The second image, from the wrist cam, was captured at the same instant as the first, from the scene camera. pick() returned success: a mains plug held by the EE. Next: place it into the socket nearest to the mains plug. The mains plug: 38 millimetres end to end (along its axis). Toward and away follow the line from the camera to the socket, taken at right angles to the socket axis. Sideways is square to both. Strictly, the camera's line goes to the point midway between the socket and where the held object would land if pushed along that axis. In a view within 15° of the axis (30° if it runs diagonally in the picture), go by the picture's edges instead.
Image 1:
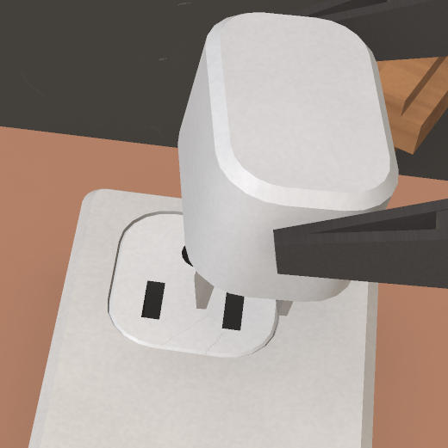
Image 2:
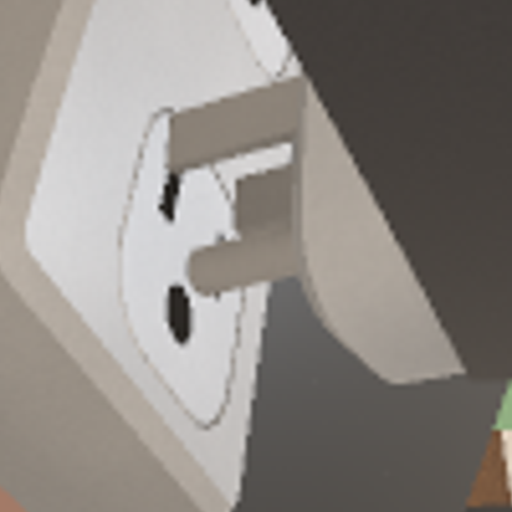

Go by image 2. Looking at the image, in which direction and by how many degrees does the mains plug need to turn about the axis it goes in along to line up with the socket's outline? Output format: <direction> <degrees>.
clockwise 10

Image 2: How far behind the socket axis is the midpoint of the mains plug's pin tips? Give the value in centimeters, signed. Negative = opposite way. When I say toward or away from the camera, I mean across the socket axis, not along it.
-0.43

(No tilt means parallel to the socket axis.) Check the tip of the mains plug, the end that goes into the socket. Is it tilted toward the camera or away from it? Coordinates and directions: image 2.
Away from it

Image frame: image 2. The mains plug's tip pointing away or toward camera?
away
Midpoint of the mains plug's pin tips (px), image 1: x=237, y=272
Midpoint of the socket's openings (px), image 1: x=196, y=281
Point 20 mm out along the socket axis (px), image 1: x=208, y=194
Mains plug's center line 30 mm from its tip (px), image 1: x=287, y=138
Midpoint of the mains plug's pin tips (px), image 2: x=200, y=221
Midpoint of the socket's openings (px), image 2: x=188, y=267
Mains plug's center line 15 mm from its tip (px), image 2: x=347, y=183
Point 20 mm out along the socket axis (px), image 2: x=386, y=237
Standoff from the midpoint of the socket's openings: 0.37 cm
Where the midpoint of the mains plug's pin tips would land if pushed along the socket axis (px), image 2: x=164, y=228
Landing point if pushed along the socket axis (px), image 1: x=234, y=287

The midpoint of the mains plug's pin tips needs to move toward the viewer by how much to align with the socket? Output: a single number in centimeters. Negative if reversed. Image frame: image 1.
-0.01

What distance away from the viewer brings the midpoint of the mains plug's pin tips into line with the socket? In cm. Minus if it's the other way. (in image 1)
0.01
